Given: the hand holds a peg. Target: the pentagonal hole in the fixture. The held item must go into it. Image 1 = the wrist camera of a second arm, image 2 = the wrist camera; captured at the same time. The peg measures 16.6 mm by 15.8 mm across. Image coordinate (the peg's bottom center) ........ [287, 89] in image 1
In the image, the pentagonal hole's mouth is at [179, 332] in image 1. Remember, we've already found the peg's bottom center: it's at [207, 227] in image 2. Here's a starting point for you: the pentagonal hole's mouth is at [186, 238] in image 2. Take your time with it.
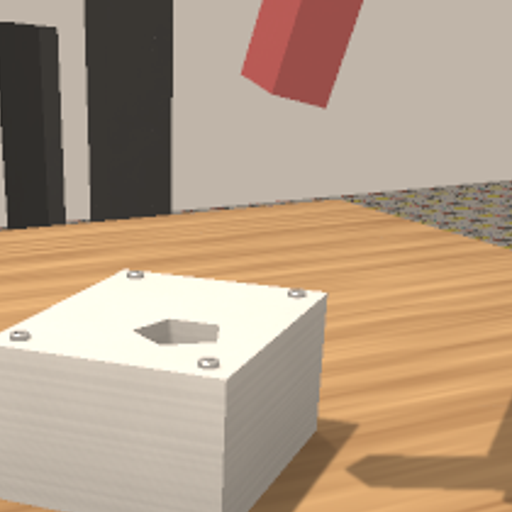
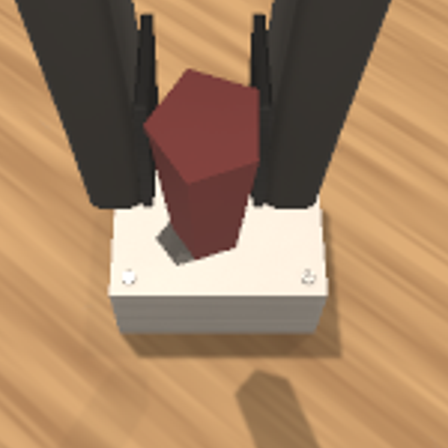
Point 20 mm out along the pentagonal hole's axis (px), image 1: [180, 227]
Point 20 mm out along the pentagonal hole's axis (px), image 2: [185, 208]
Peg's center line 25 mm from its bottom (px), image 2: [207, 208]
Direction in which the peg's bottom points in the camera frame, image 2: [0.01, 0.25, 0.97]
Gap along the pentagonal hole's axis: 43.9 mm
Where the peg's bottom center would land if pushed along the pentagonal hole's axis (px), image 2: [206, 292]
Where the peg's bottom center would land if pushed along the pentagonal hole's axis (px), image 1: [273, 334]
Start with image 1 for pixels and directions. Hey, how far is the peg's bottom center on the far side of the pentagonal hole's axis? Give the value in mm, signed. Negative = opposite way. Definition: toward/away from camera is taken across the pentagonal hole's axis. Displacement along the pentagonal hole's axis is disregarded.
-0.4
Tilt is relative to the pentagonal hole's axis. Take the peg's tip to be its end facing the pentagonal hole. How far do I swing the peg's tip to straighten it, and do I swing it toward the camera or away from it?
6°, toward the camera
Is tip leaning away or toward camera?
away
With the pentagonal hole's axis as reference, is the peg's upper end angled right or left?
Right
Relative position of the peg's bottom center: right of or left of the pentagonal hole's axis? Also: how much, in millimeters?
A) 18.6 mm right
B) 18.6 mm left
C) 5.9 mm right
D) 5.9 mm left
A
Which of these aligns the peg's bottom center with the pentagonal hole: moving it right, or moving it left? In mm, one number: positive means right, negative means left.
-18.6
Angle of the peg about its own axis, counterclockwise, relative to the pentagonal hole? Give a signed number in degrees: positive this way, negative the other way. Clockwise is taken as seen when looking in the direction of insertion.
0
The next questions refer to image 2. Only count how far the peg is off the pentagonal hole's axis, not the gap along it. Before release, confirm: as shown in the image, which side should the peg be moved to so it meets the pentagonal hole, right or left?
Left
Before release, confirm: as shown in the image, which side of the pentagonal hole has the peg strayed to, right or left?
Right
